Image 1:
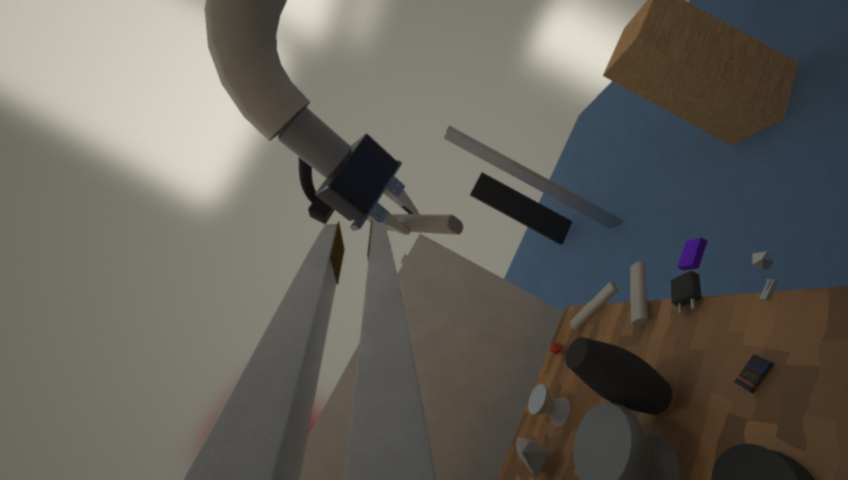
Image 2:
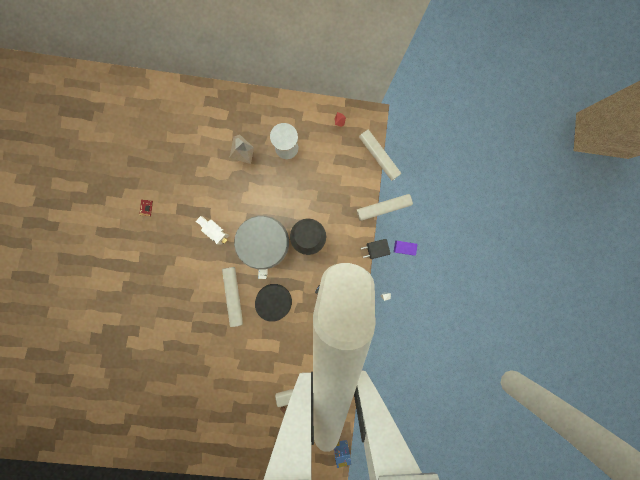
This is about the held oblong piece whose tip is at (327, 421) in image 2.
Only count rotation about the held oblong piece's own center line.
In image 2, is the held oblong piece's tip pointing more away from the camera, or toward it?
Away

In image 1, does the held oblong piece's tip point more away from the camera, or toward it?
Toward

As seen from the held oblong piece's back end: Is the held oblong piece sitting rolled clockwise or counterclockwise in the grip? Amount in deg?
12° clockwise
